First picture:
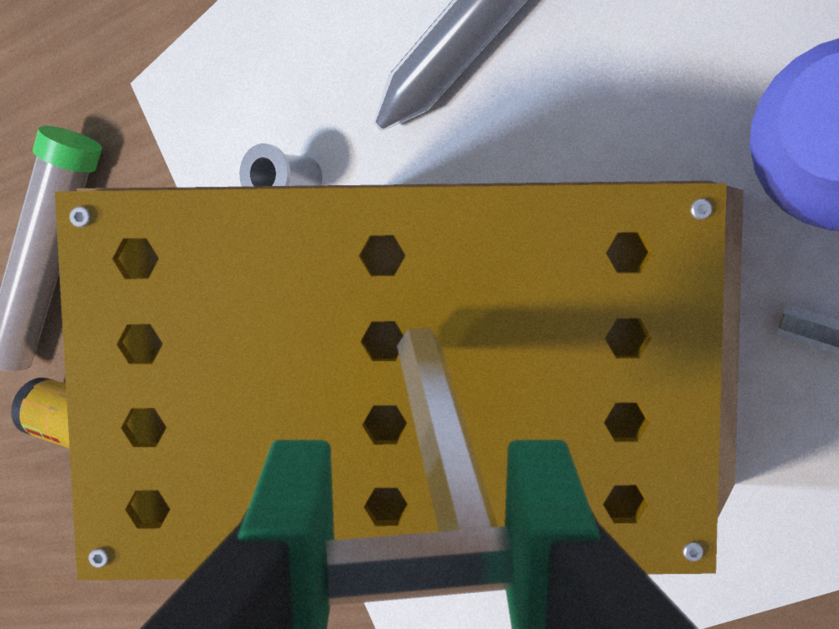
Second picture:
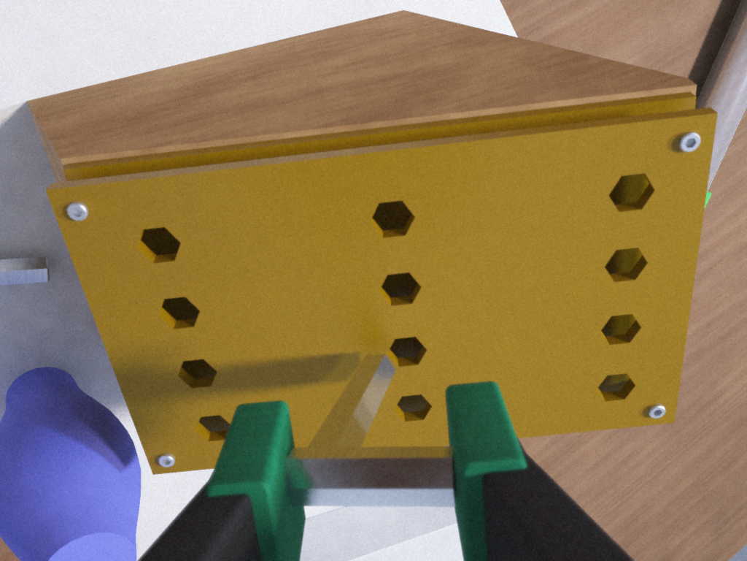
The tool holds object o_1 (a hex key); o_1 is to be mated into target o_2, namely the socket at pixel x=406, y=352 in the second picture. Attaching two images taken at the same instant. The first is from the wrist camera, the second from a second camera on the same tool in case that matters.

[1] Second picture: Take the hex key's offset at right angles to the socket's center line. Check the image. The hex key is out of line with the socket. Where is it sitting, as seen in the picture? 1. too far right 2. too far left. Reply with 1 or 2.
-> 2
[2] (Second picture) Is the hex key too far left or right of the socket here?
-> left
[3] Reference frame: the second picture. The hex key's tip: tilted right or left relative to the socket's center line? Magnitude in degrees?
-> right, 8.6°
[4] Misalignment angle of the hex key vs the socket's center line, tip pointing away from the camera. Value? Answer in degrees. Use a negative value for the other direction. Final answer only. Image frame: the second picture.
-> 23.0
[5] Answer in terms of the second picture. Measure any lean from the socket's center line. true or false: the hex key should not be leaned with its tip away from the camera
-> true
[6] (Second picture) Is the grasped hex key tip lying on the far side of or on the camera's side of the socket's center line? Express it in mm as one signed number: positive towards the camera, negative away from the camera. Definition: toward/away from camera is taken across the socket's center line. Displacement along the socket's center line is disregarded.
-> -0.5
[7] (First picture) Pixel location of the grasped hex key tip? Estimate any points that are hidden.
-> (418, 343)
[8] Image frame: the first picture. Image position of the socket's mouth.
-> (383, 341)
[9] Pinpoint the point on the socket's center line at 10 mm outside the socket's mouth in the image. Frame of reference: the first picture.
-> (381, 347)
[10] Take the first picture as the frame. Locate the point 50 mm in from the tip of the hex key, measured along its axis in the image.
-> (461, 504)
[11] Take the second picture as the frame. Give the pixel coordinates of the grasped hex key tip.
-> (377, 369)
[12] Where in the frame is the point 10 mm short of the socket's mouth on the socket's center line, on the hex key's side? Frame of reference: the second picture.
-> (409, 377)
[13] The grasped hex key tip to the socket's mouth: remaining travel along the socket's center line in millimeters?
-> 5.6 mm
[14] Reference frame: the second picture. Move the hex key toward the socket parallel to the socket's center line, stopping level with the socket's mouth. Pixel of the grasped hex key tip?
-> (376, 355)
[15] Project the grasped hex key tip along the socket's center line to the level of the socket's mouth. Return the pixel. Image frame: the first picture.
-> (418, 339)
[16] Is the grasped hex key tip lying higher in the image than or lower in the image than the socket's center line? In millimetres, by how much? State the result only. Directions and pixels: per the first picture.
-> higher, 0.3 mm
